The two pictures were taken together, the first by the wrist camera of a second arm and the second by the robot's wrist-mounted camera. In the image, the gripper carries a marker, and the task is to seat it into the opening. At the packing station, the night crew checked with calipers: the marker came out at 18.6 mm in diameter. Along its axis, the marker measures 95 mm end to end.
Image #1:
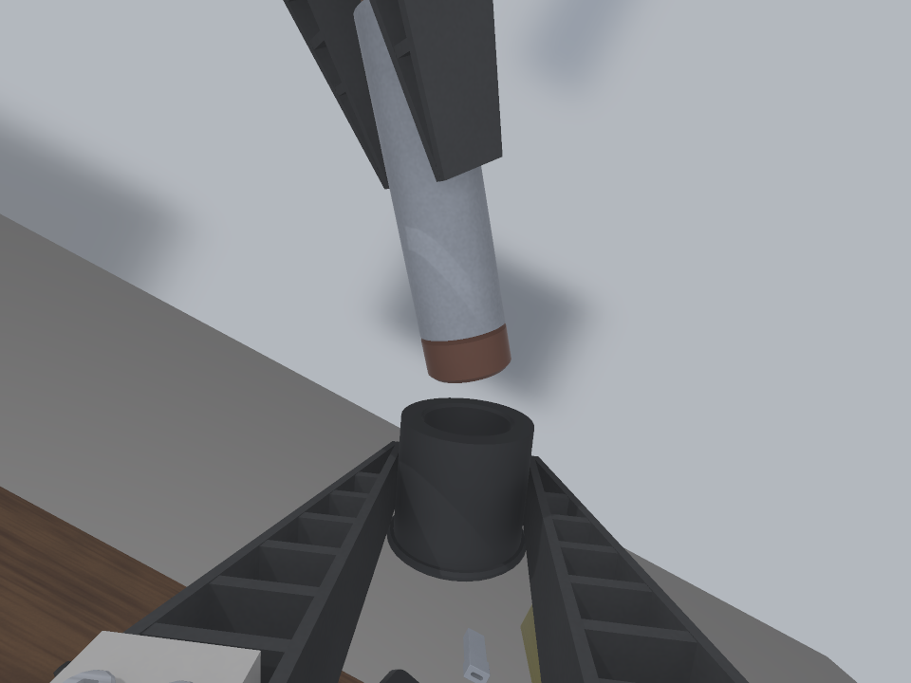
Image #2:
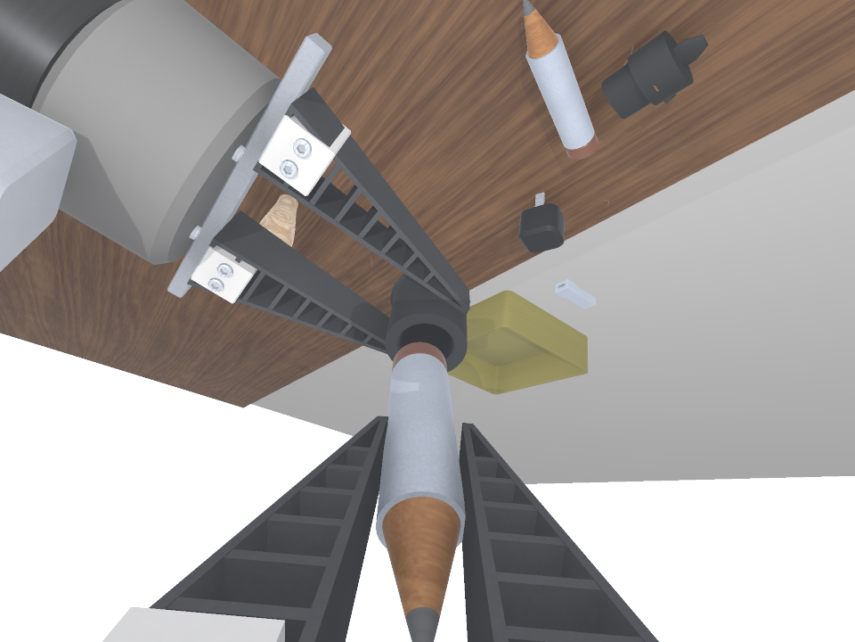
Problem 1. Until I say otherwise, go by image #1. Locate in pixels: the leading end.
(470, 368)

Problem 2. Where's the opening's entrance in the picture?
(467, 418)

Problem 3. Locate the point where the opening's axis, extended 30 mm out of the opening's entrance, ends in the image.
(480, 287)

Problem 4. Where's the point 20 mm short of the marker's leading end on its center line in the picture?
(453, 279)

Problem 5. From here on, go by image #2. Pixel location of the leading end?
(419, 365)

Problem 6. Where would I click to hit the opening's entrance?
(425, 346)

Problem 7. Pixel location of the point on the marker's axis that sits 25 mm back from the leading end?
(419, 404)

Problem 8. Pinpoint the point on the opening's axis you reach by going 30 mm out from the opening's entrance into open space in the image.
(420, 407)

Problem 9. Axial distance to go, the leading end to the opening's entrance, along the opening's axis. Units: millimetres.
12.3 mm

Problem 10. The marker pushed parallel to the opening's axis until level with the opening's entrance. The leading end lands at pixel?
(421, 342)

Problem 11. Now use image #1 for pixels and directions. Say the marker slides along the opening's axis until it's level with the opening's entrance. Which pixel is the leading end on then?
(465, 421)

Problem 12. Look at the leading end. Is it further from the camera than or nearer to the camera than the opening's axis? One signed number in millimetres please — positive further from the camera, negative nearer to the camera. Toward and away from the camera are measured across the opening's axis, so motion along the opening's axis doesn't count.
-2.3

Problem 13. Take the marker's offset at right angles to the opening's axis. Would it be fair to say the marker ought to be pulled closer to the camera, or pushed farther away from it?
pushed

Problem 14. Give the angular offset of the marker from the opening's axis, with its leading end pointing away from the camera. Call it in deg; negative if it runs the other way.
6

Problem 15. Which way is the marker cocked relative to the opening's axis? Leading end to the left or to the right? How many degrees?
15° right

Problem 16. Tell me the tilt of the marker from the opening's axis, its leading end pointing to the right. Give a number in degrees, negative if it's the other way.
15
